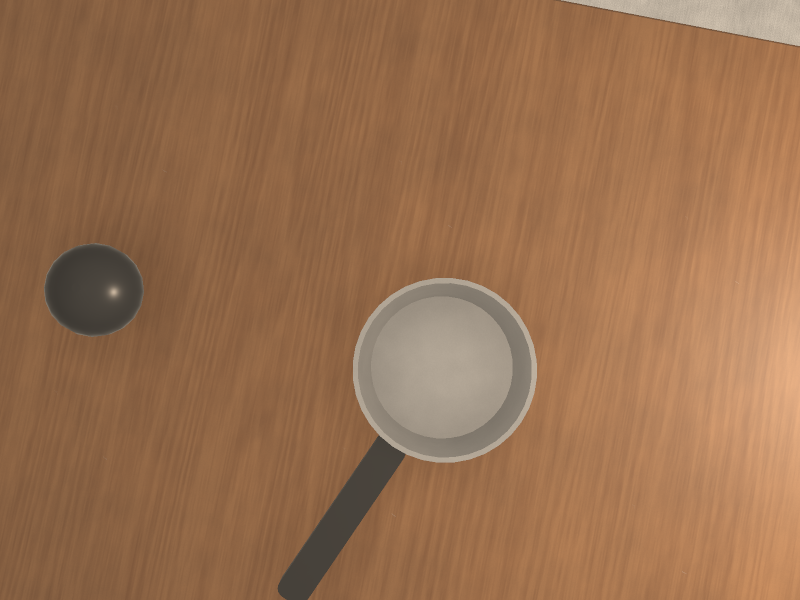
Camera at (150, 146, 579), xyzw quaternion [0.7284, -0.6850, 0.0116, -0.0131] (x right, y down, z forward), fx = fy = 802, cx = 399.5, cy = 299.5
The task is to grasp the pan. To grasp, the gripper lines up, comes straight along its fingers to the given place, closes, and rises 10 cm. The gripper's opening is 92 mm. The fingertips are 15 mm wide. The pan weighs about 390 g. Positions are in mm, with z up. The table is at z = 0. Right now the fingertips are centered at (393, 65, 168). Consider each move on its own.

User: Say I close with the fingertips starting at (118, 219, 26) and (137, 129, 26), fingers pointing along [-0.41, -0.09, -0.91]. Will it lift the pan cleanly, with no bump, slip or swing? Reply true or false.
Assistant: false

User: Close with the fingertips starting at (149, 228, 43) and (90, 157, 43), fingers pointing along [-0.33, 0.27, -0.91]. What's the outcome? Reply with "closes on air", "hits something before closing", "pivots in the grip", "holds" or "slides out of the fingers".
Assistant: slides out of the fingers
